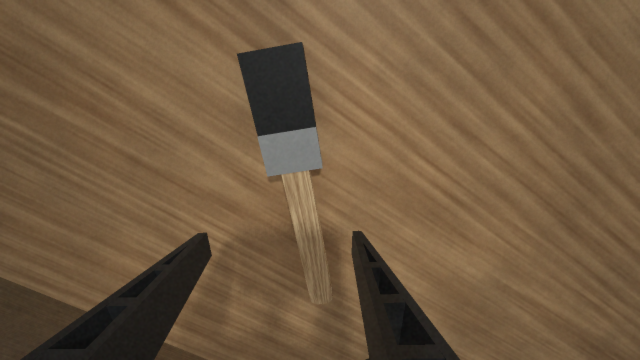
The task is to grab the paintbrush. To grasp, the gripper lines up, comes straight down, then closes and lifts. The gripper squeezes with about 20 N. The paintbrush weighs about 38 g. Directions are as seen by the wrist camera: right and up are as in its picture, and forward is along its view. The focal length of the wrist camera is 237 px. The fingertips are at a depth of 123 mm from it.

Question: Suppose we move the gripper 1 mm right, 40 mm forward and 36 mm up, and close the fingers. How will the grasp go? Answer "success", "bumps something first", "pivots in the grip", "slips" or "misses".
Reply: success

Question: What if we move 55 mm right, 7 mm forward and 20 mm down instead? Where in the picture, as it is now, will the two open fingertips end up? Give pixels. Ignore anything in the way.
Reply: [315, 278] and [450, 276]

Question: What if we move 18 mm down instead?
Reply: [209, 279] and [351, 277]
